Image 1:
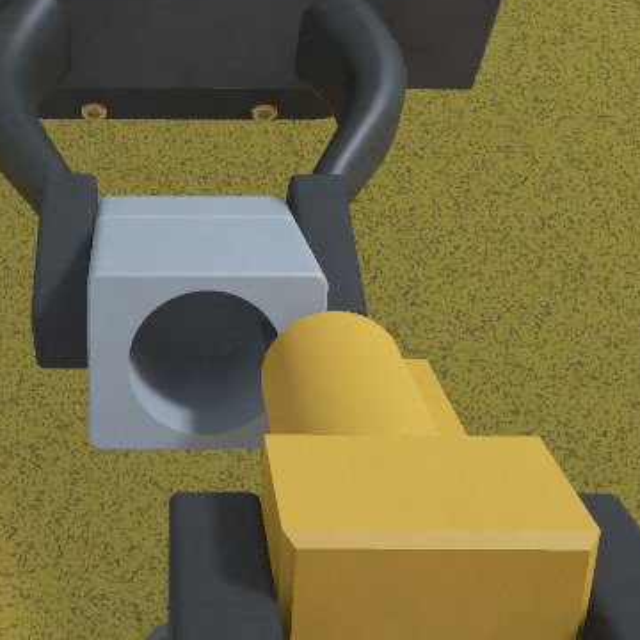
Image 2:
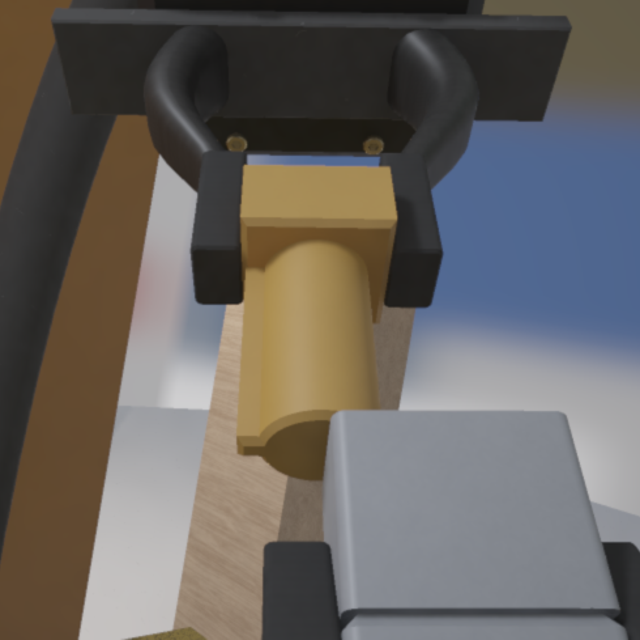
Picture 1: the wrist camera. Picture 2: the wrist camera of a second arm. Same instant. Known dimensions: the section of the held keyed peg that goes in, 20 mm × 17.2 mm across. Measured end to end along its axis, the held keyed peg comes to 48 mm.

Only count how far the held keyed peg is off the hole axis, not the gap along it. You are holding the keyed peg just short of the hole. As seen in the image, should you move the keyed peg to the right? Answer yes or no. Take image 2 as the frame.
Yes
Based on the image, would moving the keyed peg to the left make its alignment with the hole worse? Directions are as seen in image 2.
Yes
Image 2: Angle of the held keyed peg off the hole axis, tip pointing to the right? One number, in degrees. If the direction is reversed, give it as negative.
0
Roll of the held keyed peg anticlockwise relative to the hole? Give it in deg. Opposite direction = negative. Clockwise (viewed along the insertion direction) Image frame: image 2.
0
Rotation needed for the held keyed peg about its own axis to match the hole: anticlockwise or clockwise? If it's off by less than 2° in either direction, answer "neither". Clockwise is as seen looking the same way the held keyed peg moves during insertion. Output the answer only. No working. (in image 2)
neither
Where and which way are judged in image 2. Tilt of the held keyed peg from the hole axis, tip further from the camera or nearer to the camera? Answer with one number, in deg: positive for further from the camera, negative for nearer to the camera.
-4
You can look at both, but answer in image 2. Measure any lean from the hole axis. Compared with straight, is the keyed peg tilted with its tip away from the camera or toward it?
It's tilted with its tip toward the camera.
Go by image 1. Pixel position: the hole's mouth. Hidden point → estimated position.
[206, 364]
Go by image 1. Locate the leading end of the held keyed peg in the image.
[330, 371]
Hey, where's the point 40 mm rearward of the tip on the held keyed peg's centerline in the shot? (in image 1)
[405, 595]
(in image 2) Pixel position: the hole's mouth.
[434, 454]
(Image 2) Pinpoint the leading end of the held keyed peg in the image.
[320, 452]
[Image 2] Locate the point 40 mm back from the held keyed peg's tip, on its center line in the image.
[314, 249]
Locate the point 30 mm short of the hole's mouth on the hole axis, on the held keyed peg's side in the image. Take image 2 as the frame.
[409, 283]
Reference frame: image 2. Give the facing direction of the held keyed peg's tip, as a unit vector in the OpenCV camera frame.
[-0.01, 0.74, -0.67]
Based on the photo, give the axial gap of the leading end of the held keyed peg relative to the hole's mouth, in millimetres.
1 mm
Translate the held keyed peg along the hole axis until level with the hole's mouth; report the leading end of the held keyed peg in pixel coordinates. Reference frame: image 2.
[320, 456]
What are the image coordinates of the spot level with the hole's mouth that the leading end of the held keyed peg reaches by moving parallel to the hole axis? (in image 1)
[329, 369]
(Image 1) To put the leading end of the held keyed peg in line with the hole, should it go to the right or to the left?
left
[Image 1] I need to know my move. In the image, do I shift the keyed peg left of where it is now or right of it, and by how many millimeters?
Left of it, 14 mm
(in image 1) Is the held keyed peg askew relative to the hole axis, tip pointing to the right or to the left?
right
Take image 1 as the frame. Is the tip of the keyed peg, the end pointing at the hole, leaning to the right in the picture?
Yes
